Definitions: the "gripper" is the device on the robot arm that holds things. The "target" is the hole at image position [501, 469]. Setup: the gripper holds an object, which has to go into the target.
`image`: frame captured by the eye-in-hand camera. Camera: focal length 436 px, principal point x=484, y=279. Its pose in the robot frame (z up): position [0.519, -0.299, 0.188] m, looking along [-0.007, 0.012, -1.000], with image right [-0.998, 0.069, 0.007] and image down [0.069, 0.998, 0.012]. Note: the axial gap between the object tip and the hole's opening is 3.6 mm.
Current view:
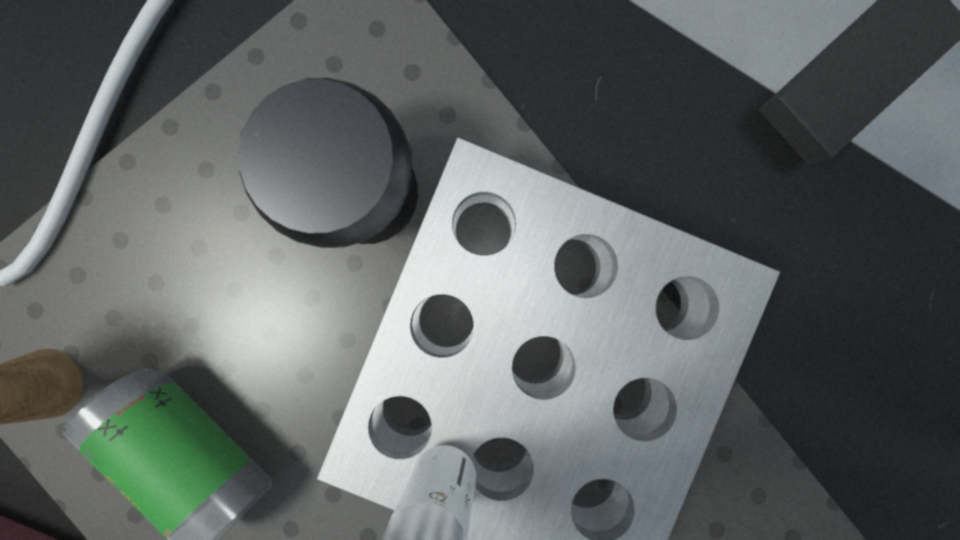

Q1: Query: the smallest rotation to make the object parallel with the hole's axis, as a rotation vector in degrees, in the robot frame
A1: [2, -4, 0]
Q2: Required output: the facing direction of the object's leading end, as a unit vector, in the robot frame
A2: [-0.07, -0.04, -1.00]
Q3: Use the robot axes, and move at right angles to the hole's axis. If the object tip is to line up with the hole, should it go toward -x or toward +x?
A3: -x
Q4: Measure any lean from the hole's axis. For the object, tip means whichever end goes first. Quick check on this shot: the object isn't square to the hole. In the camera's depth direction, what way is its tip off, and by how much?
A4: Toward the camera, 2.7°
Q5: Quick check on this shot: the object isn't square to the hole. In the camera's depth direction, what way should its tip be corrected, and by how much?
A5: Away from the camera, 2.7°
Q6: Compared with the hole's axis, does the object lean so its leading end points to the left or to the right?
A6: Right
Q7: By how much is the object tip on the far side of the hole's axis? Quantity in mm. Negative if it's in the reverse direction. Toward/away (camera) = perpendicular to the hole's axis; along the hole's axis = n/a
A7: 1.2
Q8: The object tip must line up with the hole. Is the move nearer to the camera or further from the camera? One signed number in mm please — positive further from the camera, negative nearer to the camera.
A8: -1.2
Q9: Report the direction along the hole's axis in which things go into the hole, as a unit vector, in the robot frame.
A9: [0.00, 0.00, -1.00]
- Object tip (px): x=444, y=475
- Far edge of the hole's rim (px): x=500, y=501
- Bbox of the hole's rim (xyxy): [469, 437, 533, 501]
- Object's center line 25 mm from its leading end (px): x=431, y=521
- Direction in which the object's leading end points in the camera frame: [0.06, -0.06, 1.00]
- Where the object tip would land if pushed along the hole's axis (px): x=445, y=470
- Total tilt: 4.5 degrees
